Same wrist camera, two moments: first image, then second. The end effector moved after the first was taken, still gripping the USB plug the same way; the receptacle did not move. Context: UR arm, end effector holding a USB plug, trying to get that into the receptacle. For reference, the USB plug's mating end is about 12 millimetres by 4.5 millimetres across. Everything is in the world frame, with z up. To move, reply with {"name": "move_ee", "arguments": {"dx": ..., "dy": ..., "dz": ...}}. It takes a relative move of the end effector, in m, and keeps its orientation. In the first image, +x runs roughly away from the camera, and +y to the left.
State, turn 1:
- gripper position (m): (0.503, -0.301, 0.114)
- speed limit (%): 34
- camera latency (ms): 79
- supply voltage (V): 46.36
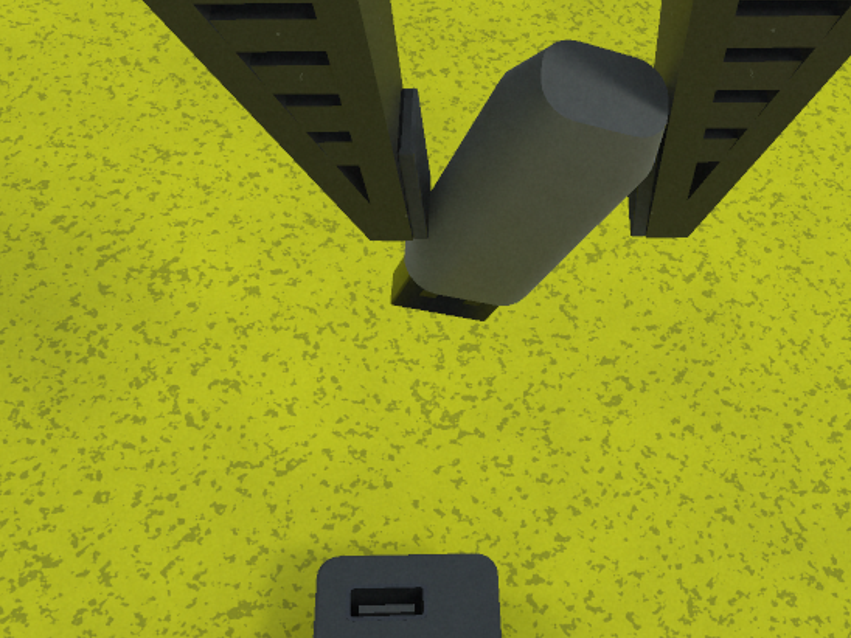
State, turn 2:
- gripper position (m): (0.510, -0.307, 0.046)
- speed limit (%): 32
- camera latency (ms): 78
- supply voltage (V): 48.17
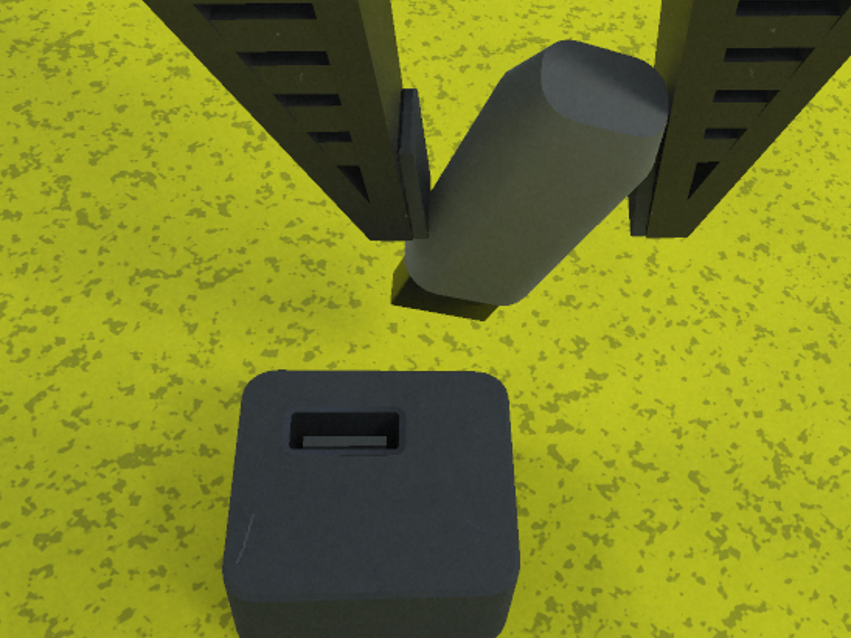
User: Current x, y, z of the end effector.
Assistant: (0.510, -0.307, 0.046)
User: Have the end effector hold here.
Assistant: {"name": "move_ee", "arguments": {"dx": 0.000, "dy": 0.000, "dz": 0.000}}
